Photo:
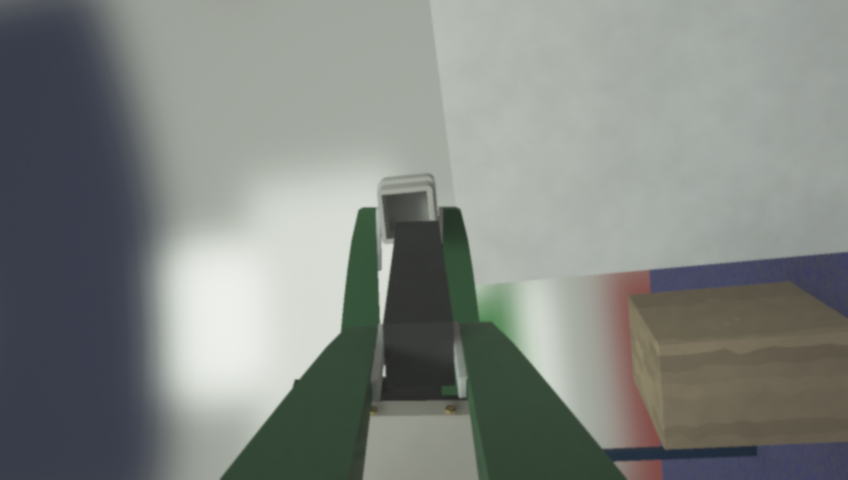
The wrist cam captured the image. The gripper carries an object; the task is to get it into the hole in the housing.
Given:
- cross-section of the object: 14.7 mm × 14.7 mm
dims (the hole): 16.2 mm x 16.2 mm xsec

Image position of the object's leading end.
[418, 241]
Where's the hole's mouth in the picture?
[406, 215]
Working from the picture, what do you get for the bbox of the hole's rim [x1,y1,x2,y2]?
[382, 191, 431, 239]
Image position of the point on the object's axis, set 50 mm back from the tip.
[418, 292]
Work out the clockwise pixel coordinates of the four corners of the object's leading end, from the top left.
[396, 221], [438, 220], [439, 260], [398, 262]
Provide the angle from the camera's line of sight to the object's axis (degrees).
16°
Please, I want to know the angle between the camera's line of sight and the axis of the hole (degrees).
9°
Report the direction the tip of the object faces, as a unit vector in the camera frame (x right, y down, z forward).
[-0.01, -0.27, 0.96]
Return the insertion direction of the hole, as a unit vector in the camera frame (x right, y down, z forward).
[0.00, -0.20, 0.98]
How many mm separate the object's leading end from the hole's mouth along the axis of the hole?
Hard to tell when looking along the axis: about 0 to 20 mm. A look from the side would help.
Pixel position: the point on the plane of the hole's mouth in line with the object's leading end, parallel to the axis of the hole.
[418, 237]
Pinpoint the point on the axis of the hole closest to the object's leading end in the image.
[406, 219]
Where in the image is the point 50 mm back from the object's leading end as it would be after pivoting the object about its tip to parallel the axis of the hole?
[416, 278]
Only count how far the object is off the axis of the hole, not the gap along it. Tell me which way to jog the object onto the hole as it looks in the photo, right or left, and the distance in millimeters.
Left, 4 millimeters
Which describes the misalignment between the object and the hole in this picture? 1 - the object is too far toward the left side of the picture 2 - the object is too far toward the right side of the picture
2
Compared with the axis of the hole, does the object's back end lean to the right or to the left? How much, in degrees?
right, 1°
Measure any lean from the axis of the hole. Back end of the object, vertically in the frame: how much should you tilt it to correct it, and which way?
4°, up
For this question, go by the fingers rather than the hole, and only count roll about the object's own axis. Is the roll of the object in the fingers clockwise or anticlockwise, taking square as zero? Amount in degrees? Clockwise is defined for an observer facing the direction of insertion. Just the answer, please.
0°
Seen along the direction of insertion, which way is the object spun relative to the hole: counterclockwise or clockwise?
It's spun clockwise.
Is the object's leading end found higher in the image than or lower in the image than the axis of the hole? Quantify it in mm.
lower, 8 mm
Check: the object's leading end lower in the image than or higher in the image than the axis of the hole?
lower
